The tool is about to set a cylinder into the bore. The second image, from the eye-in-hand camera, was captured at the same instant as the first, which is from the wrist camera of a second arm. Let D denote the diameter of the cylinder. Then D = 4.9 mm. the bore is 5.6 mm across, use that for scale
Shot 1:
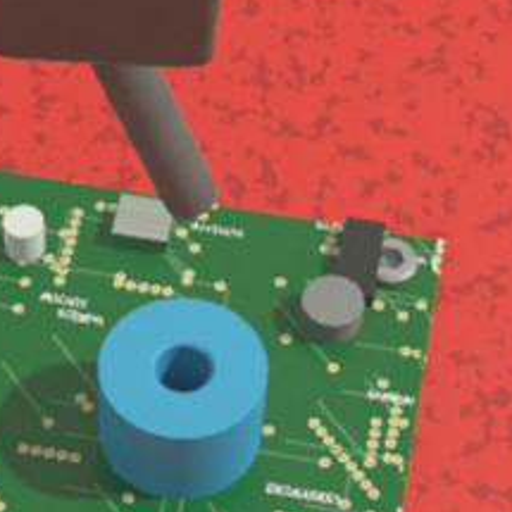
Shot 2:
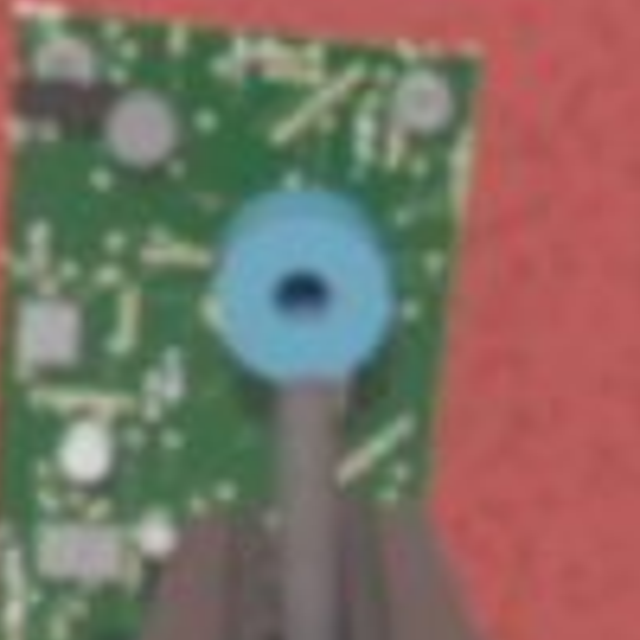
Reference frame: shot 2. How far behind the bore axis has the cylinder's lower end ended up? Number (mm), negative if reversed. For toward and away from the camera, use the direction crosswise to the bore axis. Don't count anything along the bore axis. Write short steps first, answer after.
Shot 2: tip at (306, 394), bore at (302, 300)
Shot 1: tip at (191, 197), bore at (183, 366)
Let g be the gap along the axis, d the offset away from shot 2's camera, and s the offset to the right in shot 2
s ≈ 0.0 mm
In shot 2 it looks 7.8 mm out along the axis: 0.3 g + 0.95 d = 7.8
In shot 1 it looks 14.6 mm out along the axis: 0.56 g - 0.83 s = 14.6
Solving: g = 26.1 mm, d = 0.0 mm
Final answer: 0.0
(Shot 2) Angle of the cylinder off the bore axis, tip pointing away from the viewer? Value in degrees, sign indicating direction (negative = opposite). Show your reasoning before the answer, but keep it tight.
If it were straight, the cylinder would be seen about 20° from end-on
It's seen about 41° from end-on
Its tail end leans 41 - 20 = 21° away from the viewer, so its tip points toward the viewer
Final answer: -21
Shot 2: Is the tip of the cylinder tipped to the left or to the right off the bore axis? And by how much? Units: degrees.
1 degree right
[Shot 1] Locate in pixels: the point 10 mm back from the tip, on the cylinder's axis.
(152, 121)
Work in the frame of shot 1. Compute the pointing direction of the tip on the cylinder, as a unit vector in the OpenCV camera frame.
[0.35, 0.50, 0.79]
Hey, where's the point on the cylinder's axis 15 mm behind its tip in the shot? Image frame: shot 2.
(307, 525)
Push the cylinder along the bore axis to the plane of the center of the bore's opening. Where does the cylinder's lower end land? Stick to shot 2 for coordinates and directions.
(302, 299)
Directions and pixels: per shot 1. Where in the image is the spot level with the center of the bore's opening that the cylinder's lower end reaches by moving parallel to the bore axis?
(183, 366)
